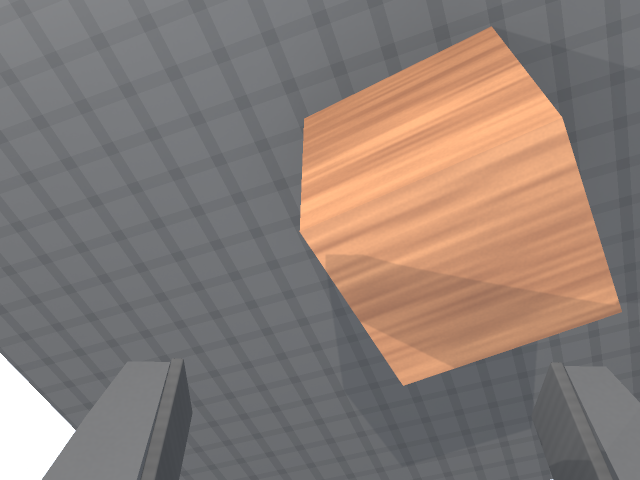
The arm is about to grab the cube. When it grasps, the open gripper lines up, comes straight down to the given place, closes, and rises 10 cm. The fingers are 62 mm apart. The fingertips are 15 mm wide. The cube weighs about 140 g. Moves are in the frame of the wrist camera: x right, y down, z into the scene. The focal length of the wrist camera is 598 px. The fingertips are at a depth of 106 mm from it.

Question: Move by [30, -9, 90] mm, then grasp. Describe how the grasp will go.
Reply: It slips out as the fingers close.

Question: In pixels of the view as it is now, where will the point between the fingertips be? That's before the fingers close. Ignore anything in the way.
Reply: [436, 291]

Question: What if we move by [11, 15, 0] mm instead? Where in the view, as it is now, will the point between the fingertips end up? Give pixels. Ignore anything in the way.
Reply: [427, 474]

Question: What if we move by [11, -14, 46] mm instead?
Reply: [393, 285]
